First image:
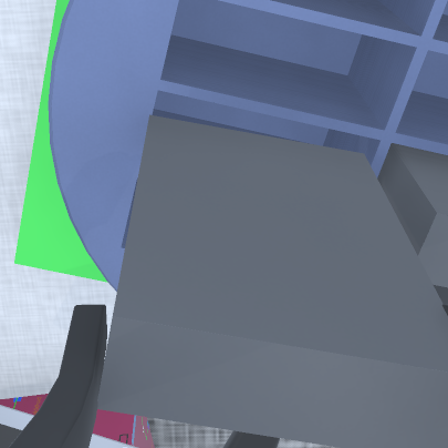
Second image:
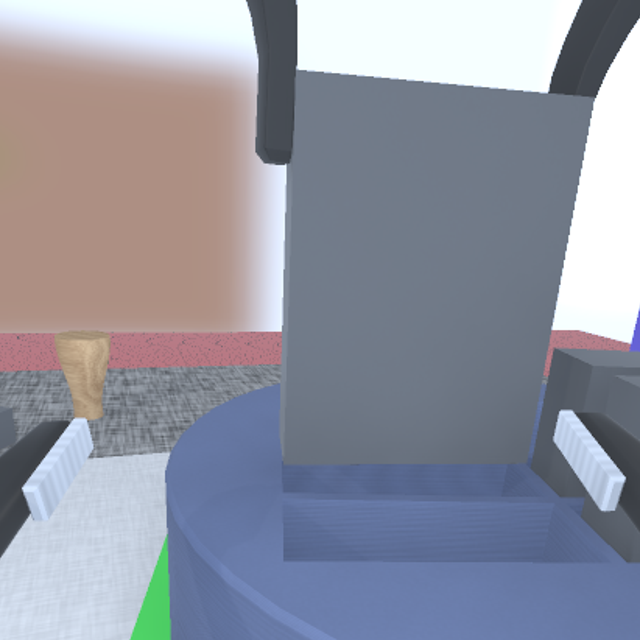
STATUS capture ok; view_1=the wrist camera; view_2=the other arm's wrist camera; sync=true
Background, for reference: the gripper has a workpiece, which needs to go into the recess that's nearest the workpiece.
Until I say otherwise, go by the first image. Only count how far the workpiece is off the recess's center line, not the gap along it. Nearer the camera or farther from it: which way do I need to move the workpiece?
Farther from it.

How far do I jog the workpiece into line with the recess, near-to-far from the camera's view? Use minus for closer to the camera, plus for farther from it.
+0.7 mm

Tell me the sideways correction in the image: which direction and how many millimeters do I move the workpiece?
Right, 3.1 mm

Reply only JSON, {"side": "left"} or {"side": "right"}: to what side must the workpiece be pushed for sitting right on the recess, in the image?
{"side": "right"}

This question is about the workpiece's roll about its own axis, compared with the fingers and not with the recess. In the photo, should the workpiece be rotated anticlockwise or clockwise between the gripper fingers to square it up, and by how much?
It should be rotated 10° anticlockwise between the fingers.

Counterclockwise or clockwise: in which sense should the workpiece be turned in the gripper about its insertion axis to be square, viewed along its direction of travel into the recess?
Counterclockwise

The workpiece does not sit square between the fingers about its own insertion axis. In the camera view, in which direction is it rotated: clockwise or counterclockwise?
Clockwise

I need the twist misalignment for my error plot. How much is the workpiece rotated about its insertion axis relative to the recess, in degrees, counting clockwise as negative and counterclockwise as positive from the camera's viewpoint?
3°
